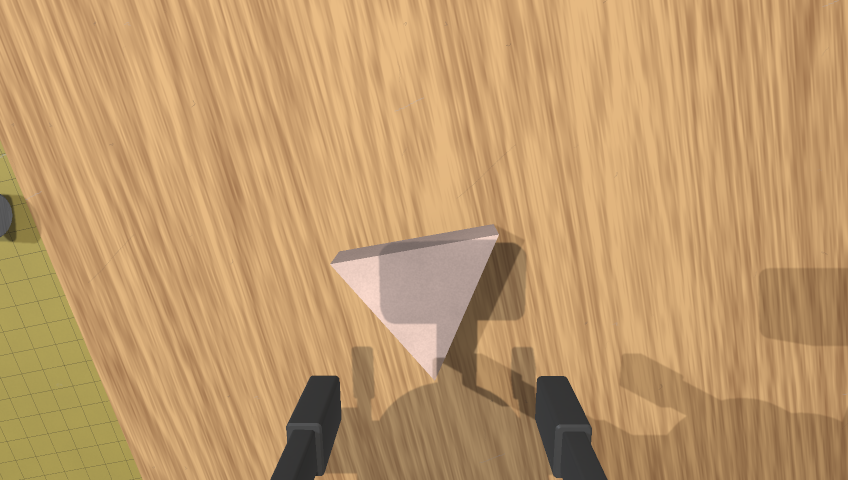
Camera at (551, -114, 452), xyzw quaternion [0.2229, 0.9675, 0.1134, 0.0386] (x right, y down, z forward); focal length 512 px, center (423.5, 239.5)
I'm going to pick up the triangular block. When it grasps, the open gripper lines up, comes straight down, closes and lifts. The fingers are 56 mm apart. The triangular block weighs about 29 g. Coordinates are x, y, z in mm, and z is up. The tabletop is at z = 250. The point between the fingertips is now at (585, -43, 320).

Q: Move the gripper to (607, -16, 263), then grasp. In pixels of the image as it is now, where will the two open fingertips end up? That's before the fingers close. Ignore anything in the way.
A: (348, 398) and (484, 398)

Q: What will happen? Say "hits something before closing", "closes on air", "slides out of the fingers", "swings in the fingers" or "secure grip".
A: closes on air

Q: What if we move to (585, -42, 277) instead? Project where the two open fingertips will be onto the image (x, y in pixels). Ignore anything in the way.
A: (362, 337) and (514, 337)

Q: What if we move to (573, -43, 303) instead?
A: (383, 354) and (560, 354)

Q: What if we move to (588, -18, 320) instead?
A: (370, 469) and (558, 470)

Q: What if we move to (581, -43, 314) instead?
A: (354, 383) and (542, 383)
